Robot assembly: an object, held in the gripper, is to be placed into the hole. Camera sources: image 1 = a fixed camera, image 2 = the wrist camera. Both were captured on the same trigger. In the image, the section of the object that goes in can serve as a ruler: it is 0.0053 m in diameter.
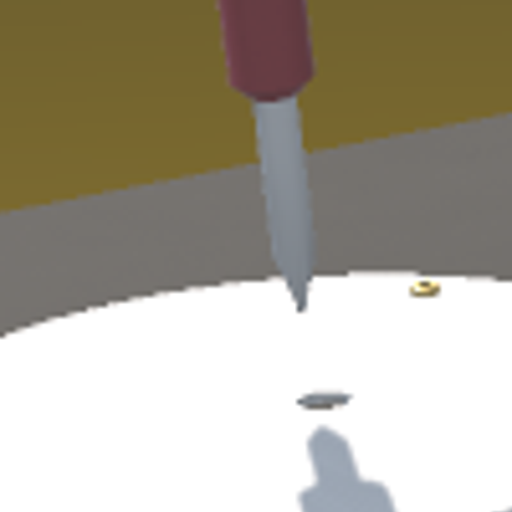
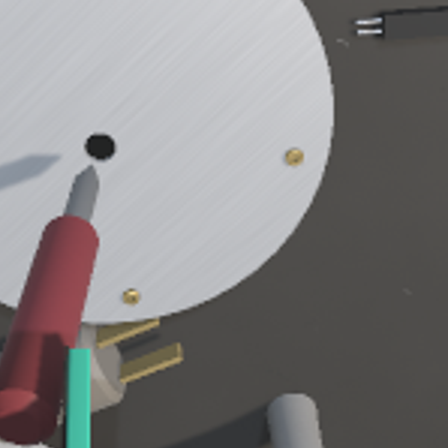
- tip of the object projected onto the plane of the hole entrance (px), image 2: (95, 142)
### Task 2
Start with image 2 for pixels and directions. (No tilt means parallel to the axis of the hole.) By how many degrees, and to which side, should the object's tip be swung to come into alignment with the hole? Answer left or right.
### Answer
4 degrees, left
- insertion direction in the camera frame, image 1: [0.06, 0.91, 0.42]
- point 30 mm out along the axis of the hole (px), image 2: (92, 215)
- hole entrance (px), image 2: (100, 147)
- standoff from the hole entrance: 11.7 mm
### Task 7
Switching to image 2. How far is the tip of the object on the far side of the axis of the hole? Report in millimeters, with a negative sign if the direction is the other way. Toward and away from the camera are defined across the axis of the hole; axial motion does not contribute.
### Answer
-1.2
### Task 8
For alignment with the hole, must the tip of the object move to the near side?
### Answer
no
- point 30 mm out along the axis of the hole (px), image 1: (301, 167)
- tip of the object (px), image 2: (91, 166)
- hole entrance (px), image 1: (324, 400)
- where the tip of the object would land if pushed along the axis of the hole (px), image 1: (311, 402)
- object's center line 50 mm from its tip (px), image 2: (53, 300)
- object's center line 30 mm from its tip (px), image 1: (272, 81)
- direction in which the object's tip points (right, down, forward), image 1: [0.08, 0.87, 0.48]
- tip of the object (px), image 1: (302, 313)
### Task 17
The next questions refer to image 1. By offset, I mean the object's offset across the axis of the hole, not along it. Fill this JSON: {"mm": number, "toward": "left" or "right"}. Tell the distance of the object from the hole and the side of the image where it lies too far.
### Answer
{"mm": 1.7, "toward": "left"}
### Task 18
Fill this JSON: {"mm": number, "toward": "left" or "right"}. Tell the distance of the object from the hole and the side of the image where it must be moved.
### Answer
{"mm": 1.7, "toward": "right"}
